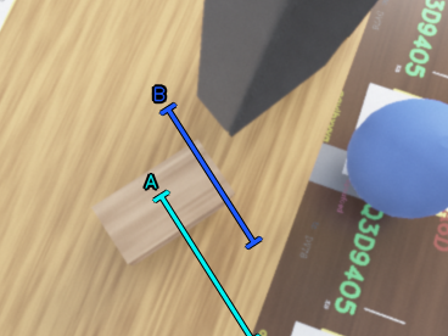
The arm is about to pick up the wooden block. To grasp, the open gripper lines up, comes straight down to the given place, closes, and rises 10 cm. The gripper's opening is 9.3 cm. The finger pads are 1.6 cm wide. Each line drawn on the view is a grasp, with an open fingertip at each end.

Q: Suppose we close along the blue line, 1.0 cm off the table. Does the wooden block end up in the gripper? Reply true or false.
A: true
